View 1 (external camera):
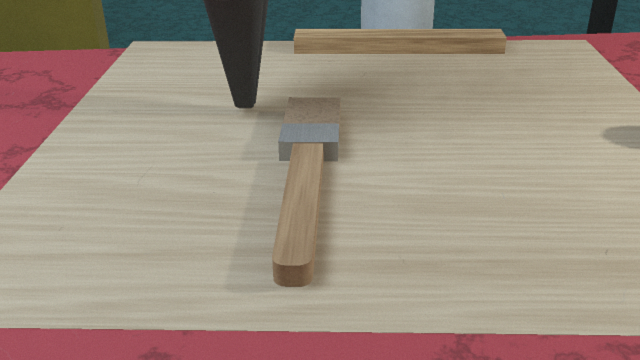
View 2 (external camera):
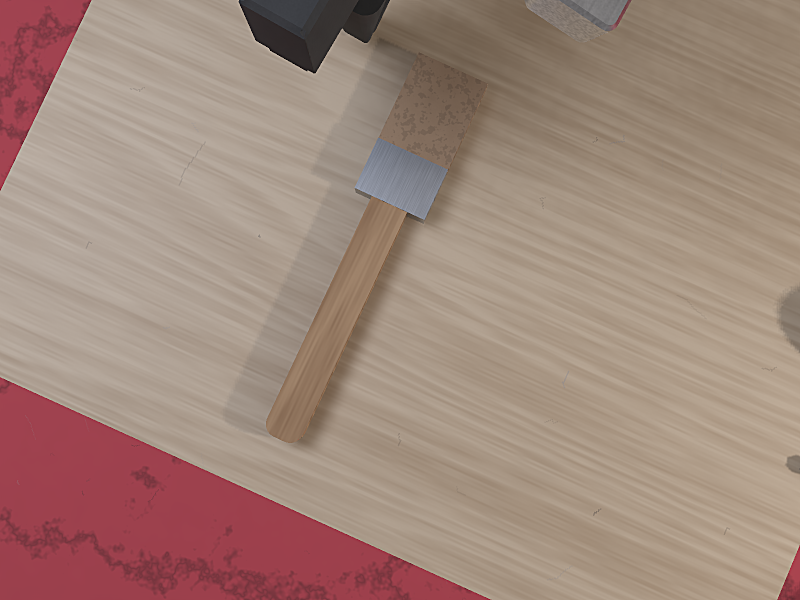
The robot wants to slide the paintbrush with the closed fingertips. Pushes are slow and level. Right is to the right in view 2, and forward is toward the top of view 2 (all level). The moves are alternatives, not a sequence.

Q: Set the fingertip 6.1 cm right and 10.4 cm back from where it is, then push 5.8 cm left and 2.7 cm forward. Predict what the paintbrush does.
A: It slides, and turns counterclockwise by about 20° (seen from above).

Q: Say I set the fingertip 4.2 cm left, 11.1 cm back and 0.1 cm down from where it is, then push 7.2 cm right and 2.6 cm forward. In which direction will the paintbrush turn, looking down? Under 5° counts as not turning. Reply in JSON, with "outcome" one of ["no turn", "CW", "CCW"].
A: {"outcome": "no turn"}

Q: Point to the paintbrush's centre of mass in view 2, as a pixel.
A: [381, 223]
